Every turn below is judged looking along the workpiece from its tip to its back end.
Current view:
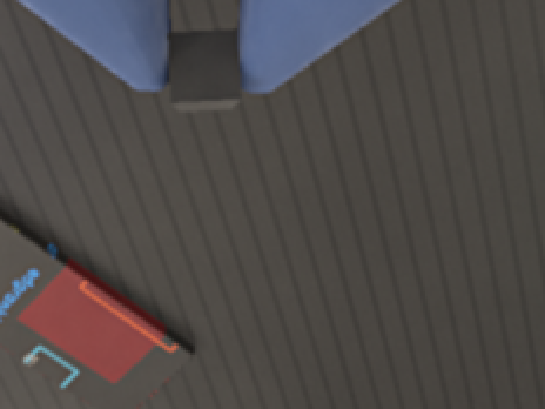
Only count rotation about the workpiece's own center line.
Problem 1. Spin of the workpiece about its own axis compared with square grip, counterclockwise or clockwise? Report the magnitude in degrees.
4.0° clockwise
